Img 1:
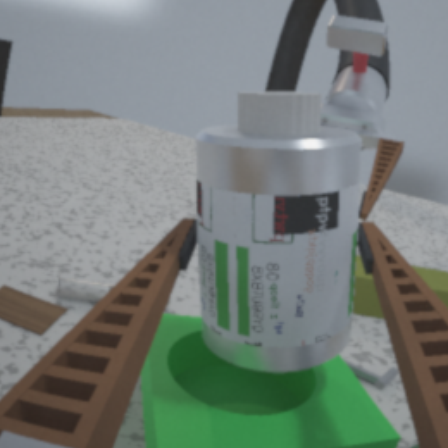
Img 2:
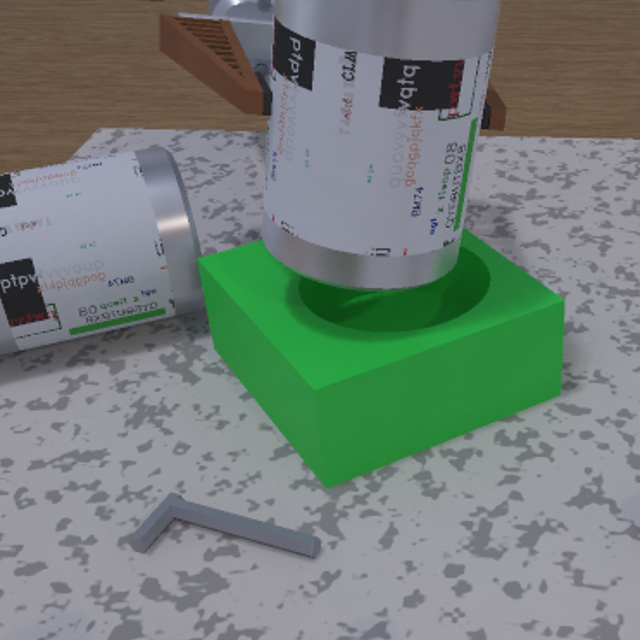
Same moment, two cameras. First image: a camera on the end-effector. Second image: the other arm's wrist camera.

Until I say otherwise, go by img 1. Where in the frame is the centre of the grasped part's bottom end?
(276, 334)

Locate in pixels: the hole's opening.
(242, 367)

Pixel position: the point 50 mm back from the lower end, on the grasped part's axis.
(277, 201)

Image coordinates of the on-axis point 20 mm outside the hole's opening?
(251, 321)

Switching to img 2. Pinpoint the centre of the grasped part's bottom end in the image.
(360, 248)

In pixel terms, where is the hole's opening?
(394, 280)

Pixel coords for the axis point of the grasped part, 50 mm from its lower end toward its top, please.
(381, 61)

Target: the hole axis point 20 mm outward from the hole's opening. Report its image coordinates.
(390, 215)

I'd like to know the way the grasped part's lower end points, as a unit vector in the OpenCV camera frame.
[-0.15, 0.82, 0.55]

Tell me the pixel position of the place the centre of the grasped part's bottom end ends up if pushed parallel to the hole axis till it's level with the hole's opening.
(364, 293)

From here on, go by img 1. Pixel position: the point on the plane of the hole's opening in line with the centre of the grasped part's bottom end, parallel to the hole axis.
(269, 365)

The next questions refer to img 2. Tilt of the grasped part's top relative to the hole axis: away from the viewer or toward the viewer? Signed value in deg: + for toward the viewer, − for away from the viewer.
-2

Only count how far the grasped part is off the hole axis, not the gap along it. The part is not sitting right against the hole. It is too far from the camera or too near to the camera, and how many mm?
Too near to the camera, by 6.1 mm.

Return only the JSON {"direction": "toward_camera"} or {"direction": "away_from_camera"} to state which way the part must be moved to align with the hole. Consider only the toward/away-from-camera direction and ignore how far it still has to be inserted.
{"direction": "away_from_camera"}

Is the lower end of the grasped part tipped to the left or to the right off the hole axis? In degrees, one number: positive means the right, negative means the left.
-10

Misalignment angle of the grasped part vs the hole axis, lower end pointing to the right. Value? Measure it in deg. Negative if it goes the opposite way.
-10
